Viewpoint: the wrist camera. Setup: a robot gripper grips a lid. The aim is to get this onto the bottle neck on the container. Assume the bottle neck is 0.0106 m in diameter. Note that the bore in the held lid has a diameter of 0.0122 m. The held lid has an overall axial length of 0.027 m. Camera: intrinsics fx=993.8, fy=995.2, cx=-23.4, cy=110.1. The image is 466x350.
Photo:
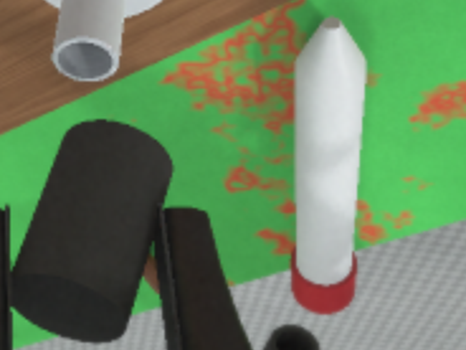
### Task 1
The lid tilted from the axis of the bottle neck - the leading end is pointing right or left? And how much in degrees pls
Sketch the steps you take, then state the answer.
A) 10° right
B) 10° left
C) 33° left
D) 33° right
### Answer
Leading end at [117, 155]
20 mm back along its center line: [79, 267]
If it were straight, that would be at [104, 273]
The difference has a component of 25.7 px left
At about 7.3 px/mm, that's 25.7 / 7.3 = 3.5 mm
Its rear end leans asin(3.5 / 20) = 10° that way, so its leading end points right
=> A

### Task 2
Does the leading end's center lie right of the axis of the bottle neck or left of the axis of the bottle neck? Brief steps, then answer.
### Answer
Leading end at [117, 155], bottle neck at [85, 60]
Gap along the axis ≈ 16.4 mm
Pushed straight on, it lands at [126, 73]
Its miss has a component of 42.4 px right
Scale that way ≈ 6.31 px/mm
Offset = 42.4 / 6.31 = 6.7 mm
=> Right

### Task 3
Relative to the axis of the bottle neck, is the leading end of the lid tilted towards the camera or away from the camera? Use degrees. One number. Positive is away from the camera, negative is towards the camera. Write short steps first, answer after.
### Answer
If it were straight, the lid would be seen about 54° from end-on
It's seen about 55° from end-on
Its rear end leans 55 - 54 = 1° away from the camera, so its leading end points towards the camera
=> -1

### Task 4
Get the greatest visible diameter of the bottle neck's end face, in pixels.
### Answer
67

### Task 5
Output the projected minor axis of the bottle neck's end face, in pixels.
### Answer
44

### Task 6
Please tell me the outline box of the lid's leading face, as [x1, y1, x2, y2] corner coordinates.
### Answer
[62, 118, 173, 190]

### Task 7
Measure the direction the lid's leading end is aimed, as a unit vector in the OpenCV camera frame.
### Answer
[0.34, -0.75, 0.57]

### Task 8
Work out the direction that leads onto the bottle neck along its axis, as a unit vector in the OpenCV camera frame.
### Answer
[0.17, -0.78, 0.60]
